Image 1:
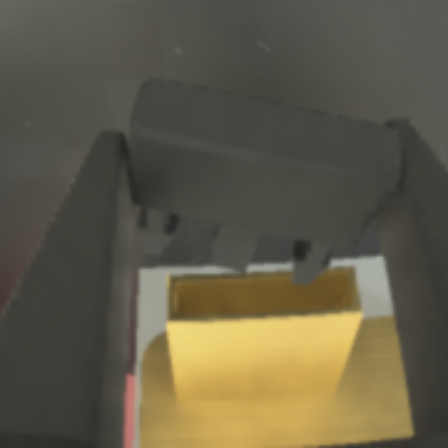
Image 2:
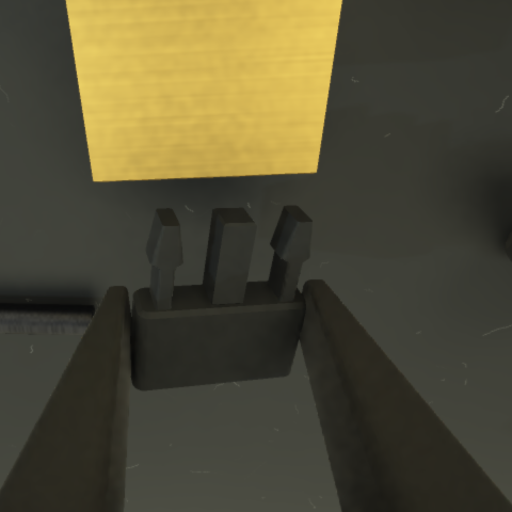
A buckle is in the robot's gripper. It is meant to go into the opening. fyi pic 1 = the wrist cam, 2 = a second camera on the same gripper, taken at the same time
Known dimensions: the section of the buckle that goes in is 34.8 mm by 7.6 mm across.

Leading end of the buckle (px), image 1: (230, 252)
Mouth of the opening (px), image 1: (263, 294)
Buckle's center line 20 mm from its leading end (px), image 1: (246, 202)
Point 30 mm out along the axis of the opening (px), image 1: (271, 209)
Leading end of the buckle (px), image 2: (234, 215)
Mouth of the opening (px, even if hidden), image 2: (201, 162)
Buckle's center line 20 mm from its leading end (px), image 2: (221, 295)
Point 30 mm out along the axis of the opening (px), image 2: (202, 283)
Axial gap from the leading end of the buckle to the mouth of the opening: 13.5 mm
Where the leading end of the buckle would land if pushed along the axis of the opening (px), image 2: (237, 155)
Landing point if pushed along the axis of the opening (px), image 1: (229, 287)

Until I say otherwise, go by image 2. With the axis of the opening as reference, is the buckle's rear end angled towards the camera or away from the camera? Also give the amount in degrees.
9° towards

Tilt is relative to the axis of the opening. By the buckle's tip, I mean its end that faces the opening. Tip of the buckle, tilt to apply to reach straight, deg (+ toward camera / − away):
9°

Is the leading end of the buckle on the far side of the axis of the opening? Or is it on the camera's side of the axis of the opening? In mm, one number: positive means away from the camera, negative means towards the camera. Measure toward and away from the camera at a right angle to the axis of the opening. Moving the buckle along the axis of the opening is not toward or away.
2.8

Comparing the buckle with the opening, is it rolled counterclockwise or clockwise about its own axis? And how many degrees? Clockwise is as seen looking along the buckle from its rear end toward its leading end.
12° clockwise

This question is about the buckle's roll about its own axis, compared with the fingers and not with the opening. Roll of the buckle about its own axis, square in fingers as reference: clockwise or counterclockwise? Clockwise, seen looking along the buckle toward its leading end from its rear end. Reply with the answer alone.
Clockwise

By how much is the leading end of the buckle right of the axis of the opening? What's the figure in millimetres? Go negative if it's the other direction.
6.4

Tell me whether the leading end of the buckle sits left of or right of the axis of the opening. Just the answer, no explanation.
Right

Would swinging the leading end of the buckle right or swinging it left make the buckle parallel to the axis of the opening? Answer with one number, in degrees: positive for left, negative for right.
6

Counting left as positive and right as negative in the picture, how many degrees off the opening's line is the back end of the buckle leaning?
6°
